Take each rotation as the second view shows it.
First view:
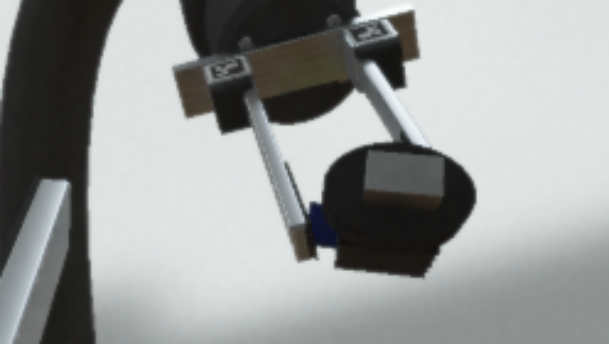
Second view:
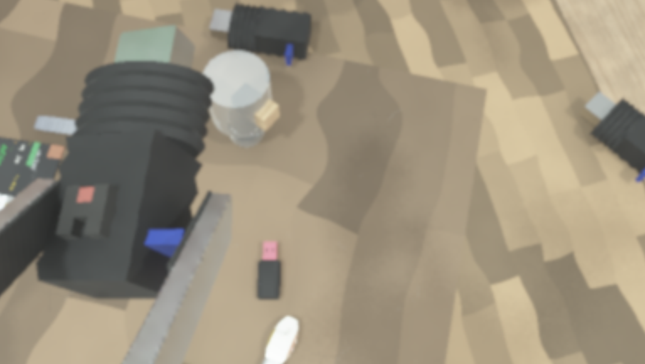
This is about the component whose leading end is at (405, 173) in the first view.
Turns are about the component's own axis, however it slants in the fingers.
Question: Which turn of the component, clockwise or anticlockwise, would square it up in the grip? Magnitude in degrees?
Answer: Clockwise, 21°

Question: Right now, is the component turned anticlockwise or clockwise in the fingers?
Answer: Anticlockwise
